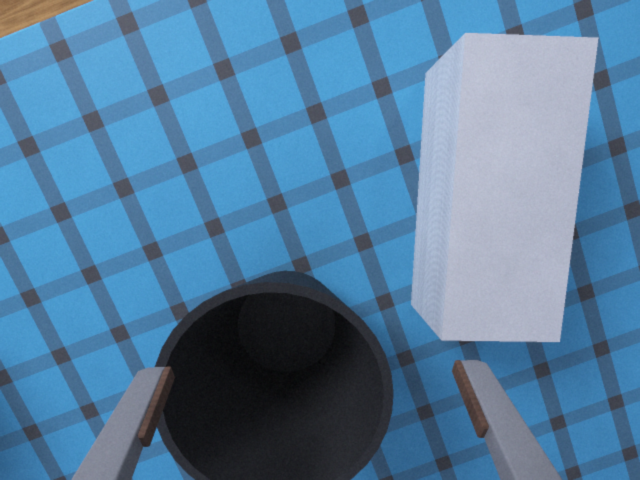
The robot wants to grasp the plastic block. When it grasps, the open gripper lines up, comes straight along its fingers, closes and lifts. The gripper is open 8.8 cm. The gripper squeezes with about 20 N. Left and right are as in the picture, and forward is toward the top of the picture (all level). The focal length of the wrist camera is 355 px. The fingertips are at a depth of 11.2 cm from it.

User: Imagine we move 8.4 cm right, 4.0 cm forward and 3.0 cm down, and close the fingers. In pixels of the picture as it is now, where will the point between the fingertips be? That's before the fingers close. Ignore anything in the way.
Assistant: (529, 230)

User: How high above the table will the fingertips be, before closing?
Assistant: 5.1 cm

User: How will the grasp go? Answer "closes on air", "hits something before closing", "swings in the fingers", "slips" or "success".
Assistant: closes on air

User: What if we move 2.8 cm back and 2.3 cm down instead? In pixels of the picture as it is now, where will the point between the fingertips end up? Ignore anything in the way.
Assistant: (314, 406)

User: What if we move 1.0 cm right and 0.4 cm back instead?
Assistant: (347, 379)

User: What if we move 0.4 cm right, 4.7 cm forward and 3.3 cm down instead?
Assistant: (322, 212)

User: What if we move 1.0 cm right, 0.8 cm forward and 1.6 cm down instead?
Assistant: (342, 325)

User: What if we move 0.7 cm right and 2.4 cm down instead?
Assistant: (331, 336)

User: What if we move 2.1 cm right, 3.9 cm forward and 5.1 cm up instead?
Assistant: (447, 297)

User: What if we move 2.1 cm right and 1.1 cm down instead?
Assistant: (375, 351)

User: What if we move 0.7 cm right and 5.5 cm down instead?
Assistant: (328, 309)
